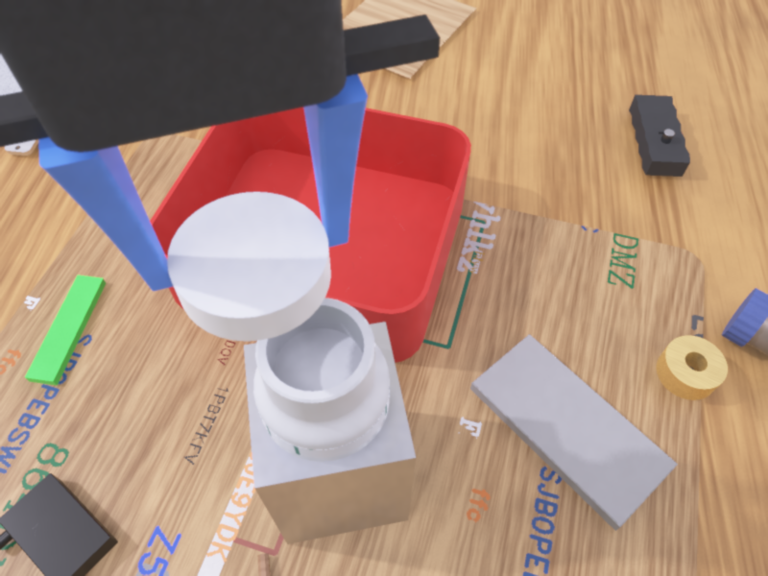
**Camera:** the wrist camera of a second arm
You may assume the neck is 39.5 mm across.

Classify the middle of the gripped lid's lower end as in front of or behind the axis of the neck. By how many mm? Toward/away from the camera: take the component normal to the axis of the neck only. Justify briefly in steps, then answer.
Lower end at (255, 276), neck at (315, 346)
Gap along the axis ≈ 29.2 mm
Pushed straight on, it lands at (270, 325)
Its miss has a component of 30.7 px away from the viewer
Scale that way ≈ 2.58 px/mm
Offset = 30.7 / 2.58 = 11.9 mm
=> 11.9 mm behind
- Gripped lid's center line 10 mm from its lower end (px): (250, 255)
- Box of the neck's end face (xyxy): [257, 298, 372, 399]
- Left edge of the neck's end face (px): (258, 360)
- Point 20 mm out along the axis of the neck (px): (309, 314)
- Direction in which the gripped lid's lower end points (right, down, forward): [-0.02, 0.57, 0.82]
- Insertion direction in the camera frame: [0.00, 0.56, 0.83]
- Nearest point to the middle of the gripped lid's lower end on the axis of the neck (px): (306, 298)
